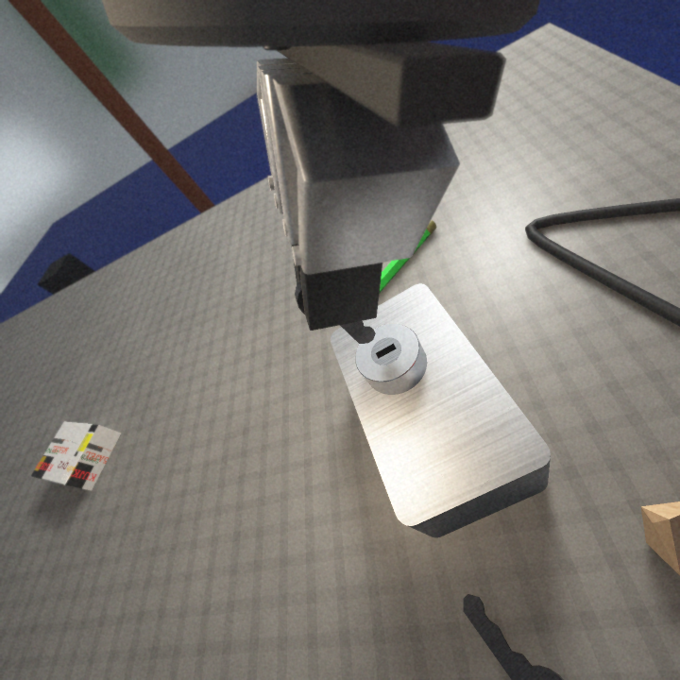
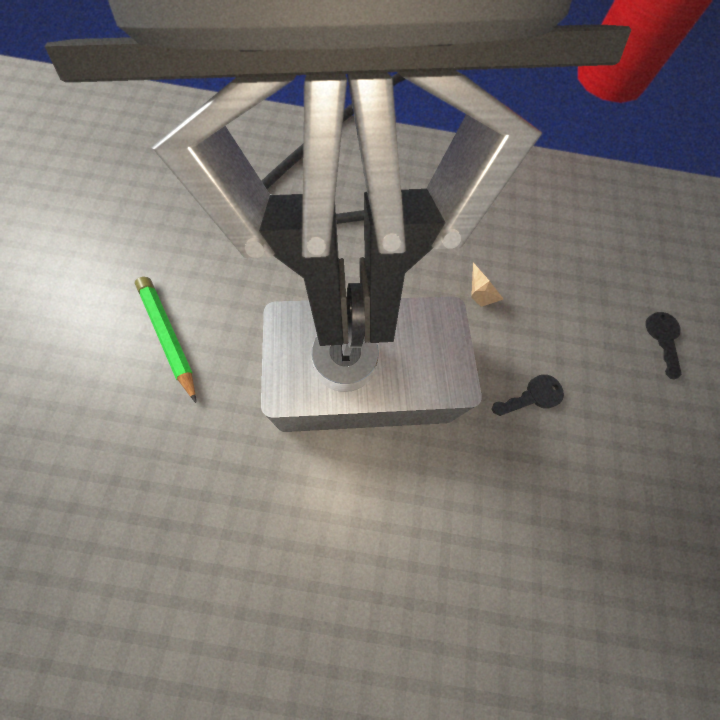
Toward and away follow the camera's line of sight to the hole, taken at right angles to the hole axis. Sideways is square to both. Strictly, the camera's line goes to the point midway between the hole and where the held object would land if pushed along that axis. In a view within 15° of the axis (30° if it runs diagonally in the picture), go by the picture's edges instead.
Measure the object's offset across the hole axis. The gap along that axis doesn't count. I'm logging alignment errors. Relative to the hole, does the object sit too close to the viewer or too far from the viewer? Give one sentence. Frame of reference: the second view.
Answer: It sits too close to the viewer.

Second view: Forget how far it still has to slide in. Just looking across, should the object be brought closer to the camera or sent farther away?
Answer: farther away

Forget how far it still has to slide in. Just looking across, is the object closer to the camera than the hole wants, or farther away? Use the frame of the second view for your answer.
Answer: closer

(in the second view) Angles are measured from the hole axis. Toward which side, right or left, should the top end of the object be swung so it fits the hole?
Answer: left

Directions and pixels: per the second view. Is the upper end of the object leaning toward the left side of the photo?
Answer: No

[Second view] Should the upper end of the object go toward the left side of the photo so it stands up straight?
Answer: Yes

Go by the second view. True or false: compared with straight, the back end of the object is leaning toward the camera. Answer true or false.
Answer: true
